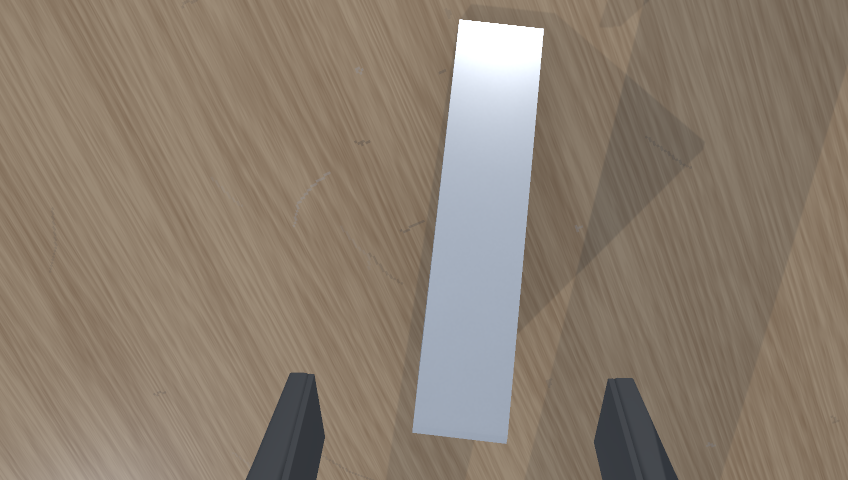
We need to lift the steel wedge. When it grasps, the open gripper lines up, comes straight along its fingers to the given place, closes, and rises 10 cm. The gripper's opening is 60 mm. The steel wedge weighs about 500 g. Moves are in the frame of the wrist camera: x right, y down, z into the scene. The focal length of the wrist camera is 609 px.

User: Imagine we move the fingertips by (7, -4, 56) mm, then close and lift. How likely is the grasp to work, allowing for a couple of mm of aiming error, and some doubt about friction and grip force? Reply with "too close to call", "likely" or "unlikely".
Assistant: likely

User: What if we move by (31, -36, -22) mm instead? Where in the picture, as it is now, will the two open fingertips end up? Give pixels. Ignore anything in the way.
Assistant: (473, 241) and (813, 244)

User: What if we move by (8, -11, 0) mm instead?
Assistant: (356, 353) and (636, 357)

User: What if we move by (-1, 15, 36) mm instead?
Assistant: (337, 425) and (557, 429)

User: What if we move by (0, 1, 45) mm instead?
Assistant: (346, 368) and (554, 371)

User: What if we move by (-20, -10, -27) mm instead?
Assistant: (179, 390) and (528, 396)

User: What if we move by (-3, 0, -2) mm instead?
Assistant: (302, 408) and (586, 413)

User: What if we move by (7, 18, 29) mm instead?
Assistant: (363, 442) and (592, 447)
